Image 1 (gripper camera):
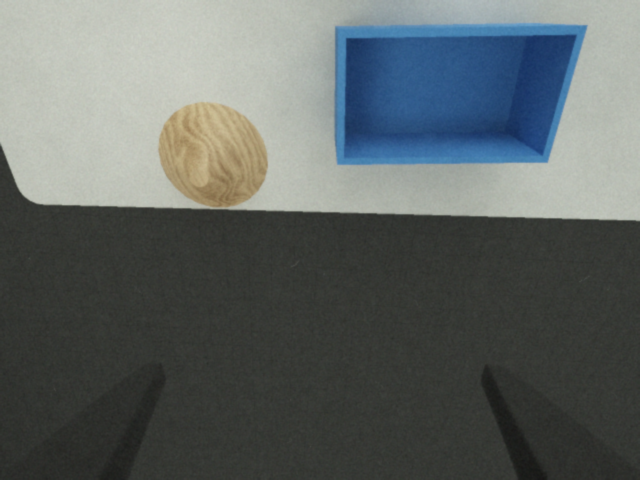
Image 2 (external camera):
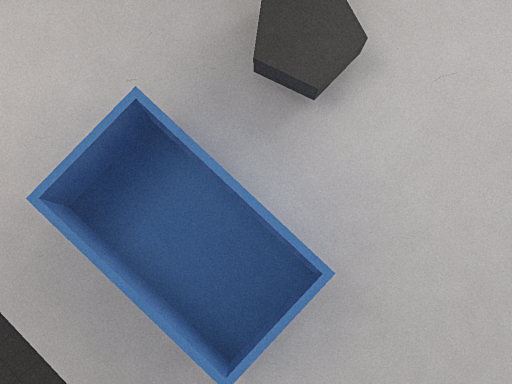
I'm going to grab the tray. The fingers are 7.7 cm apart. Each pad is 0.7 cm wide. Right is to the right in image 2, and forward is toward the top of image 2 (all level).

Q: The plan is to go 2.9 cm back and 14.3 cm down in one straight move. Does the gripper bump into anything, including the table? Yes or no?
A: No
